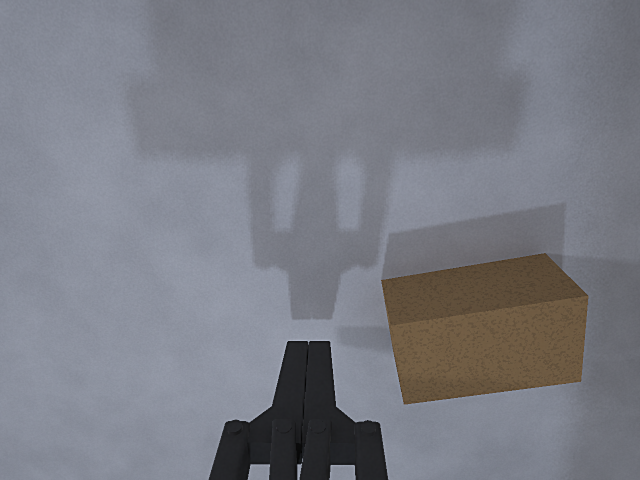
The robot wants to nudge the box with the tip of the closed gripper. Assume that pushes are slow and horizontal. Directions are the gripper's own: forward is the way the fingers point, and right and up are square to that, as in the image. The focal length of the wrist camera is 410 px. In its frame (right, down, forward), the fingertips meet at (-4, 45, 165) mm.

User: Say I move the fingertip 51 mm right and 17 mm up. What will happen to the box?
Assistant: It slides, and turns clockwise by about 15° (seen from above).

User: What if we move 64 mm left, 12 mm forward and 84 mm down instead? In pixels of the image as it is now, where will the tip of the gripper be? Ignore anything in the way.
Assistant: (192, 461)

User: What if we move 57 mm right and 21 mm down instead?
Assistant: (446, 389)
